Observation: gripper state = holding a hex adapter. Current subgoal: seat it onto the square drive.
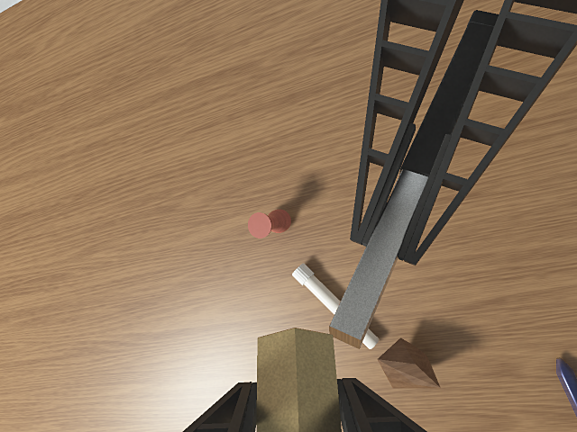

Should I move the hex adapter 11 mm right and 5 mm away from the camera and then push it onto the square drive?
No. Tilt the hex adapter's rear end 27.9° left and 10.3° away from the camera, pivoting on its leading end. Turn it 3.0° counterclockwise, as seen from its rear end. Then make that move, and push it straight on.
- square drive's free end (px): (344, 337)
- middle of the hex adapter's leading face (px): (295, 343)
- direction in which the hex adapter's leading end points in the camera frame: [-0.03, -0.81, 0.59]
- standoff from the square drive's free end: 9 mm
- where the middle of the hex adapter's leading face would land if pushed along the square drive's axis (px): (309, 315)
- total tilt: 29.6°
